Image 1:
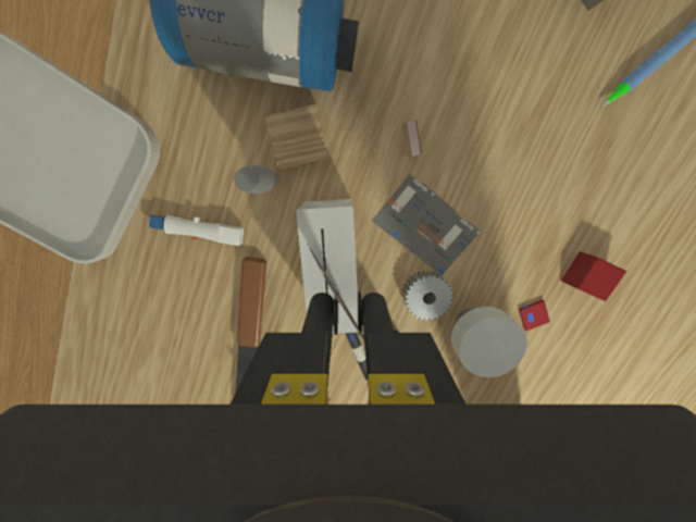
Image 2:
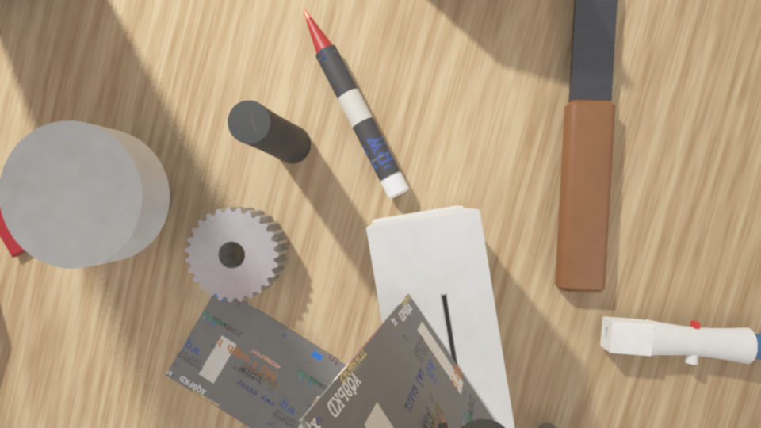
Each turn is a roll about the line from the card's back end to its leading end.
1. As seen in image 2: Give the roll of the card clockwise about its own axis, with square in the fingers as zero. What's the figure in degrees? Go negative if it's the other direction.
-29.0
